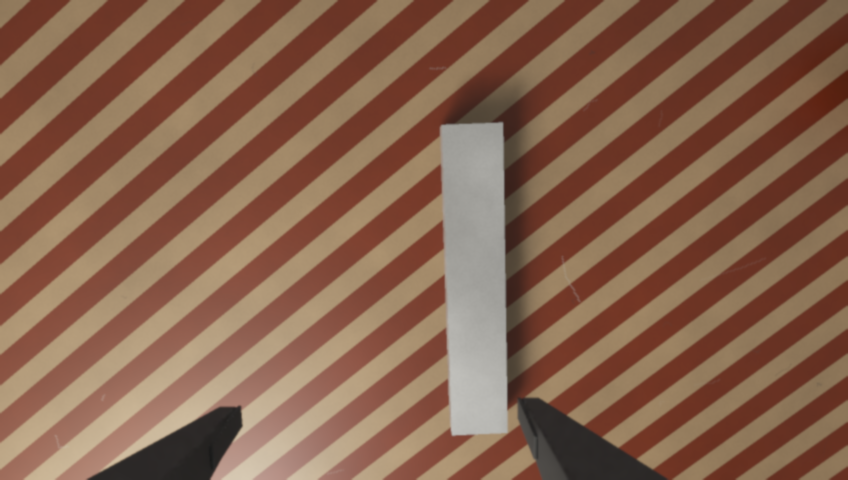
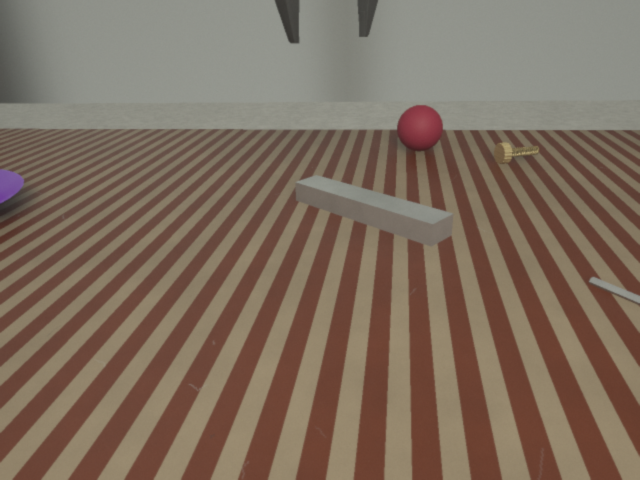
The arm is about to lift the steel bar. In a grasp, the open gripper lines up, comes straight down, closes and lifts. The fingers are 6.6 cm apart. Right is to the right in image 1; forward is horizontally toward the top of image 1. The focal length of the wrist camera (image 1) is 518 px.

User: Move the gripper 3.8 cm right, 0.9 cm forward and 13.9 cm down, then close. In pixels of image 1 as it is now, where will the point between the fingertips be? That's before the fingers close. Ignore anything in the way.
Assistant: (473, 262)

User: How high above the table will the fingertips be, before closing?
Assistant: 1.0 cm

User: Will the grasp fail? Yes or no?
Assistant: No

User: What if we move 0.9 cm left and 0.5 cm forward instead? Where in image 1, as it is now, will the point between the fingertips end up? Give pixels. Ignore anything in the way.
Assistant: (343, 391)

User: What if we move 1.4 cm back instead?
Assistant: (382, 463)
